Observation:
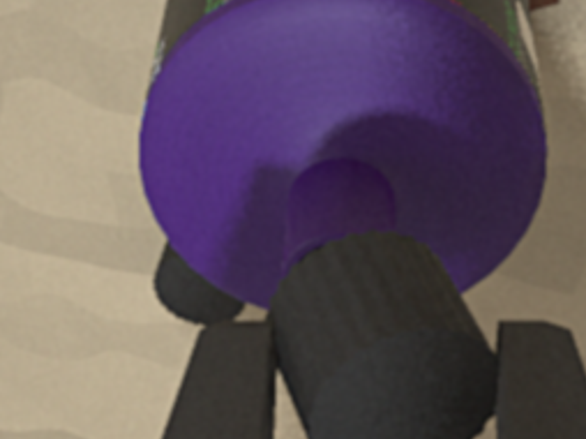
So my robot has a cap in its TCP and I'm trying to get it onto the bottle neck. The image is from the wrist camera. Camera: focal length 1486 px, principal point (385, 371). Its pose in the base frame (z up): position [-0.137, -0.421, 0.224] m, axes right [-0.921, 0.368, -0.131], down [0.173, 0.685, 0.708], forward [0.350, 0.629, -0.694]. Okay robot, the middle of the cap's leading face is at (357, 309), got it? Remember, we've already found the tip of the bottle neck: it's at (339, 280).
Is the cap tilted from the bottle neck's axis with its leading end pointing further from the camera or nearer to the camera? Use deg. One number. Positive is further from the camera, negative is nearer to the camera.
+1
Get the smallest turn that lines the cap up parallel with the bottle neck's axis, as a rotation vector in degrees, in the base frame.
[6, 17, 1]
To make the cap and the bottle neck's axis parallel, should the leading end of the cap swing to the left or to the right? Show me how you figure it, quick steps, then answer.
Leading end at (357, 309)
10 mm back along its center line: (390, 375)
If it were straight, that would be at (356, 380)
The difference has a component of 34.1 px to the right
At about 10.81 px/mm, that's 34.1 / 10.81 = 3.2 mm
Its rear end leans asin(3.2 / 10) = 19° that way, so its leading end points to the left
Final answer: Right
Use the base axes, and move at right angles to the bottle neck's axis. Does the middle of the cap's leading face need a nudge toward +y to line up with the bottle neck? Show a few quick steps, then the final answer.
Move to the right ≈ -2.0 mm, along [-0.91, 0.40, -0.13]
Move further from the camera ≈ 12.0 mm, along [0.40, 0.91, 0.05]
y: -2.0 × 0.4 + 12.0 × 0.91 = 10.1 mm
Final answer: Yes
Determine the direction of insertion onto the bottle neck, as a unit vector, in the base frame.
[0.14, -0.01, -0.99]
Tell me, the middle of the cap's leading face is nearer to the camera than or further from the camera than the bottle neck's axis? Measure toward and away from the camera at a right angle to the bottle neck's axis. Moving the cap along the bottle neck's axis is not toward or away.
Nearer
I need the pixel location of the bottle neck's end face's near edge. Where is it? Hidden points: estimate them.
(340, 234)
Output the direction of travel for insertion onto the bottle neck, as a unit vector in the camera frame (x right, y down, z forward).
[0.00, -0.68, 0.73]
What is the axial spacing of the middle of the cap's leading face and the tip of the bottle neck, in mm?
18.9
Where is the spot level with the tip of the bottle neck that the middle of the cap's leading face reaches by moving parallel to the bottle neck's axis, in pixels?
(360, 193)
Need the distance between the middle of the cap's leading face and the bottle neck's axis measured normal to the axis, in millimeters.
12.2
